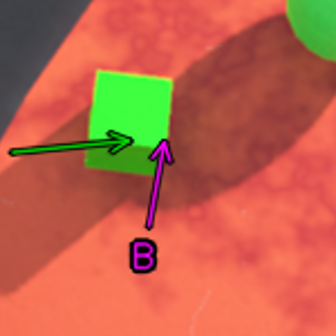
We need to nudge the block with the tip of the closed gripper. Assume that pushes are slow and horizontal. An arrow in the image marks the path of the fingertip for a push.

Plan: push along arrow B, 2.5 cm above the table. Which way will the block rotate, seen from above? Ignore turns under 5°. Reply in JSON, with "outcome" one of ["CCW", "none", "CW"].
{"outcome": "CCW"}
